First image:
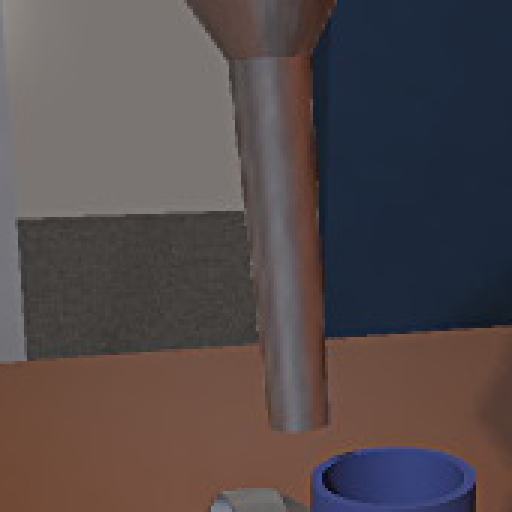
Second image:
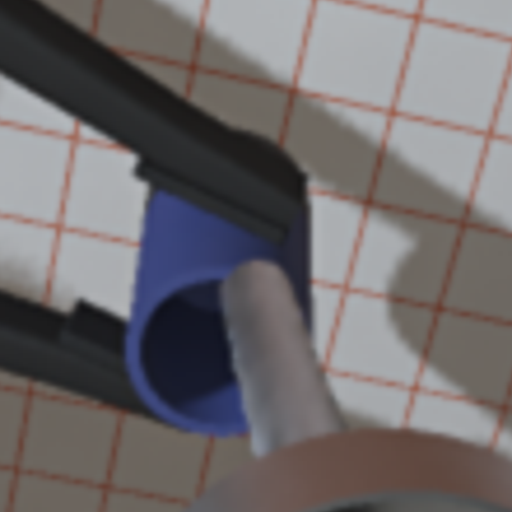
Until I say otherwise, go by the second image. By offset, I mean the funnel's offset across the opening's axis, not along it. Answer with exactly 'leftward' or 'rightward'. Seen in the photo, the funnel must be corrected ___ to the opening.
leftward
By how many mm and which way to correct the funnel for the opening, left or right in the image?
3.7 mm left
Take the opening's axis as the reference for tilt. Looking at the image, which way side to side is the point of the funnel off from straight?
Left
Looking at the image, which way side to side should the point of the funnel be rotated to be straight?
Right
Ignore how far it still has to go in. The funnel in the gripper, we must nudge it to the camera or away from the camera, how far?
Away from the camera, 11.3 mm.
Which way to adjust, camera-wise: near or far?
Far.
